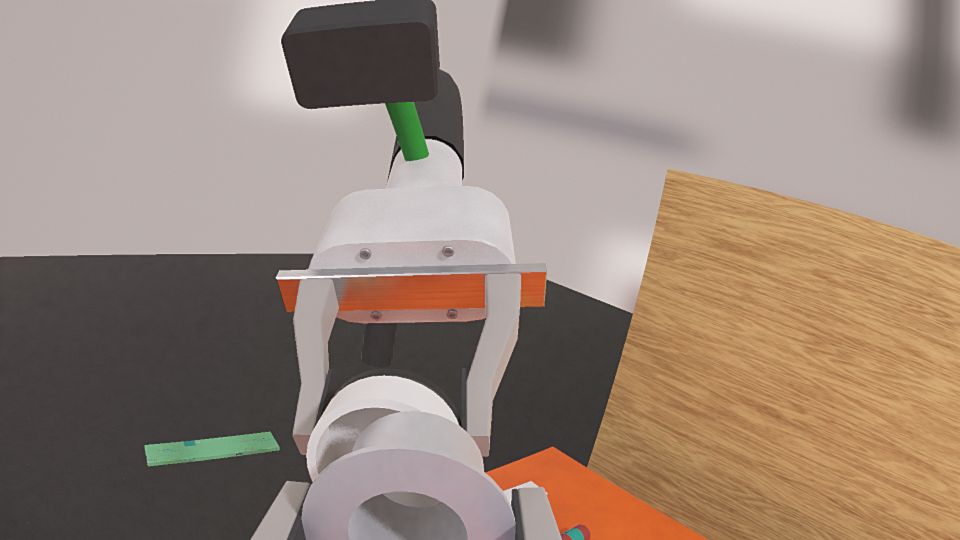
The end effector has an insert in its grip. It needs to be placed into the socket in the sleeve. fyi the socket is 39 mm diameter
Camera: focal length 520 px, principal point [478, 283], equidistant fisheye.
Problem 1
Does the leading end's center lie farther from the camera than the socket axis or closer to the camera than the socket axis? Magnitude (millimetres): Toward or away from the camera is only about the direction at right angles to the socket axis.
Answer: Closer, 4 mm

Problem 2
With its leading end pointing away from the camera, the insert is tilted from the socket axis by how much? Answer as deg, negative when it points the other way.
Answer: -2

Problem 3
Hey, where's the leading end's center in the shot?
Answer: [416, 469]

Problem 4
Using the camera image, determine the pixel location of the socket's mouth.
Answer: [382, 469]

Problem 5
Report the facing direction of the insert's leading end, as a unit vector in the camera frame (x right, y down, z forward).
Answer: [-0.03, -0.24, 0.97]

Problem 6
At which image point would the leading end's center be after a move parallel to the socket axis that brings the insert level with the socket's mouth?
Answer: [417, 465]

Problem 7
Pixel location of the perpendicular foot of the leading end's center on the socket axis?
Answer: [381, 472]
